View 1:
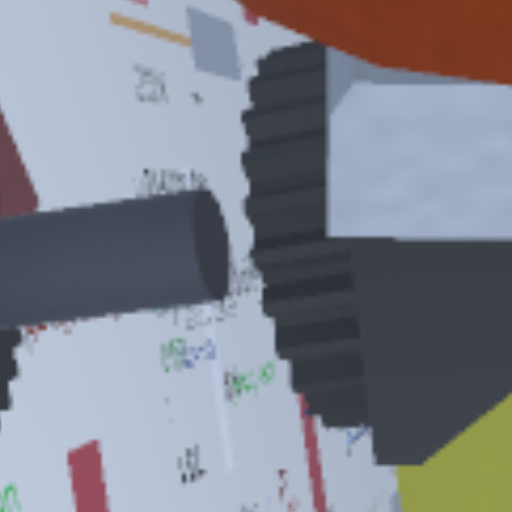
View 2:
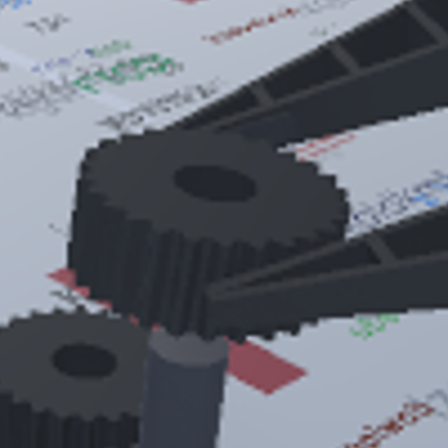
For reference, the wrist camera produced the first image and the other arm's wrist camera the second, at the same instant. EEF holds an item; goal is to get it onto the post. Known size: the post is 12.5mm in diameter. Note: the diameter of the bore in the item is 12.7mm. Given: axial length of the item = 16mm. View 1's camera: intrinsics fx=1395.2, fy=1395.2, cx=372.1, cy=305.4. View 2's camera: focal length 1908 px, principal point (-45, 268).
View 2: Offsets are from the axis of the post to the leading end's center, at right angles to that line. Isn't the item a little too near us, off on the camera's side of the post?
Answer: No

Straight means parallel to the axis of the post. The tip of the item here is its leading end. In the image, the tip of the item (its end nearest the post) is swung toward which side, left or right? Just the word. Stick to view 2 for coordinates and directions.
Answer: left

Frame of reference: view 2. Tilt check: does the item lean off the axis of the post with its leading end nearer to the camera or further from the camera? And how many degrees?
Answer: 1° nearer
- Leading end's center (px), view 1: (310, 239)
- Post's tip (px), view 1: (212, 244)
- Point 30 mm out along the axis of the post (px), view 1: (484, 206)
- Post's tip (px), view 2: (189, 344)
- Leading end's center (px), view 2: (198, 275)
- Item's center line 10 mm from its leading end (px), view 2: (208, 217)
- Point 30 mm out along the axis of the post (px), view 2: (210, 169)
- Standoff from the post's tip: 11 mm
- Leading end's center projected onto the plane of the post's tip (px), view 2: (190, 338)
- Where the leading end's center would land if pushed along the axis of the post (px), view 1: (210, 253)

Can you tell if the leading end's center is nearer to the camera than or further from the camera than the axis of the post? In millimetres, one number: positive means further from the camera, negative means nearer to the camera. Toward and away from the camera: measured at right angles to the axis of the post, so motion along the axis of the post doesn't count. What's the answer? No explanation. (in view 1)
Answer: -1
